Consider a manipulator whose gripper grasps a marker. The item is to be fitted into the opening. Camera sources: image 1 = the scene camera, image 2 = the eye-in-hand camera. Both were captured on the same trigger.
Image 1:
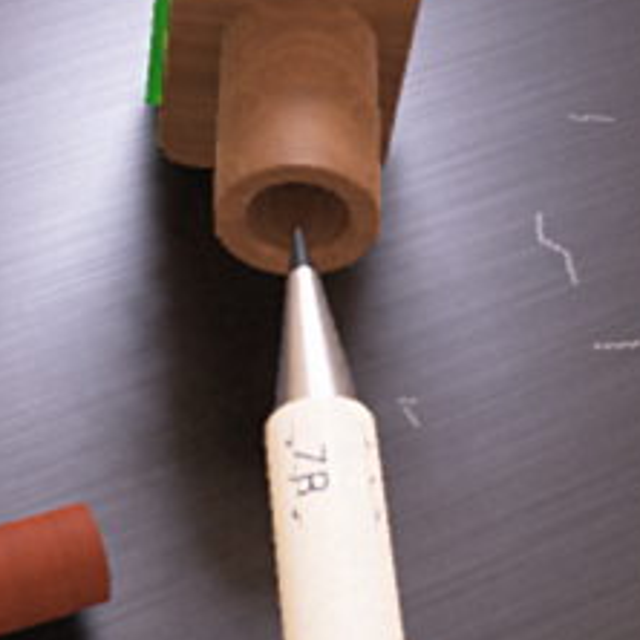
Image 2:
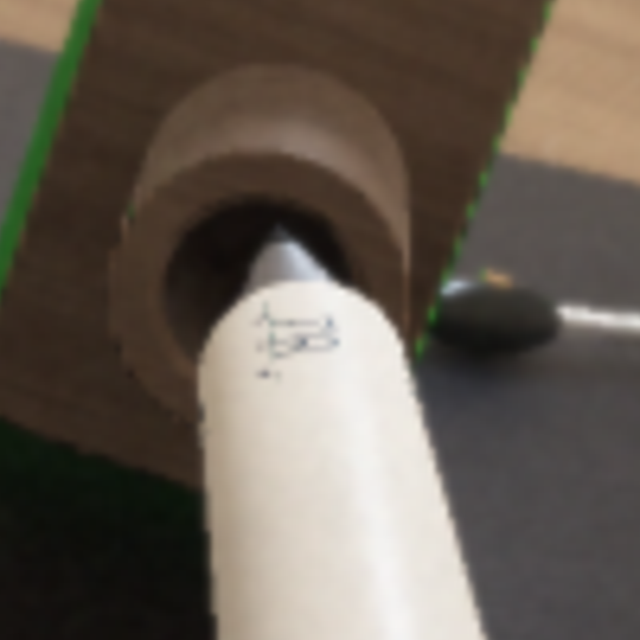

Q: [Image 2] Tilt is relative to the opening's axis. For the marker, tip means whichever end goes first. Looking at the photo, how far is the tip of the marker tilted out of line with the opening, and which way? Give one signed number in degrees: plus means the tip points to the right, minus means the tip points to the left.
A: -5°
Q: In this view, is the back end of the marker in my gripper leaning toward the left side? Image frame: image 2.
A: No
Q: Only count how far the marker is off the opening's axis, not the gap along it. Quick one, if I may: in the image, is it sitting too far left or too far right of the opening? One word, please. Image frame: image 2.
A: right
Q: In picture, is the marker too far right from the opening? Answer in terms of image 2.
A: Yes
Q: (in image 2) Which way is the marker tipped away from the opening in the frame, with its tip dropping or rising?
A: rising
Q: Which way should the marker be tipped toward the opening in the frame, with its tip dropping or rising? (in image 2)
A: dropping
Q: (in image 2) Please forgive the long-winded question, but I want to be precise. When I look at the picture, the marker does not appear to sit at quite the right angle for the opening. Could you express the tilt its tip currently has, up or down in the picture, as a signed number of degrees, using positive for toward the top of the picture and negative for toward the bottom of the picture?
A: +3°
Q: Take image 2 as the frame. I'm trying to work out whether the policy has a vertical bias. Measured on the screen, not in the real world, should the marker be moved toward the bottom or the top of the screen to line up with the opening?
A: Bottom
